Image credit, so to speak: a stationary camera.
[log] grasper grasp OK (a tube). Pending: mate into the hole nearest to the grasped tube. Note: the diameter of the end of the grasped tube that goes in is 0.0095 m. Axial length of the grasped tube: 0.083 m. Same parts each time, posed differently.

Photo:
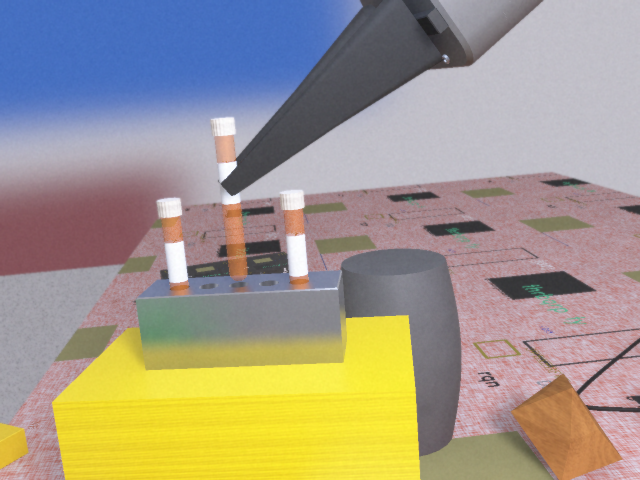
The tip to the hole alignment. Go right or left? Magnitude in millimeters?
0.5 mm left
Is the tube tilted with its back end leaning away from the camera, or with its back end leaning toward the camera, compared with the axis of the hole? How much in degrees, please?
0.0 deg
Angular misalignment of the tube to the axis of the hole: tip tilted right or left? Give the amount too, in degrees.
0.0 deg
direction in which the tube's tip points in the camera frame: [0.08, 0.97, 0.22]

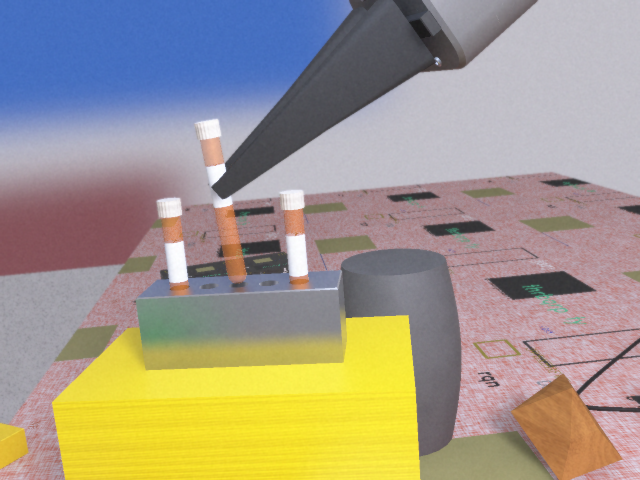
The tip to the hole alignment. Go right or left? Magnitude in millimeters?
0.1 mm left
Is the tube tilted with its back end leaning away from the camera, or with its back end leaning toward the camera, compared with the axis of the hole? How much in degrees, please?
0.4 deg toward
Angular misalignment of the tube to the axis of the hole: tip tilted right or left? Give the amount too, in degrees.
5.1 deg right
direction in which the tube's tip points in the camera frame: [0.16, 0.96, 0.23]
